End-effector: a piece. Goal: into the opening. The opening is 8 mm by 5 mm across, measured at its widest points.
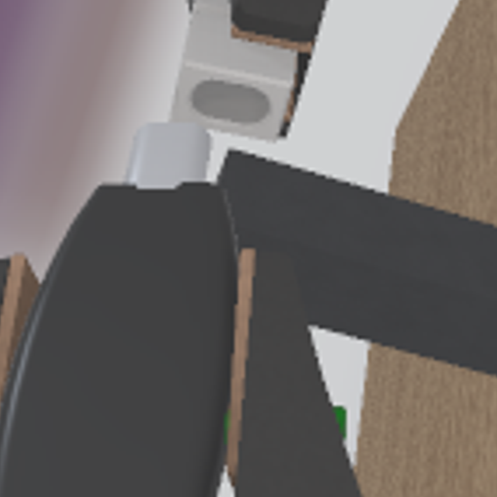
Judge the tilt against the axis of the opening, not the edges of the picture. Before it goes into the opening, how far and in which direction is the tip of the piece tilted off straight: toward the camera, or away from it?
6° toward the camera
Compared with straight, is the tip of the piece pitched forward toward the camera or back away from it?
The tip is pitched forward toward the camera.
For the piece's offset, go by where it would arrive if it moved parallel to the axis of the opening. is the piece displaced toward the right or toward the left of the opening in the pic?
toward the left
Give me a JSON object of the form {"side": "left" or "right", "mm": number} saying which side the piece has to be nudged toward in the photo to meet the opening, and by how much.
{"side": "right", "mm": 4.9}
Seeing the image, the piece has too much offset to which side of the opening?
The left
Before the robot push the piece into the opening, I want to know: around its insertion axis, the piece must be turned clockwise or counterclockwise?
Clockwise
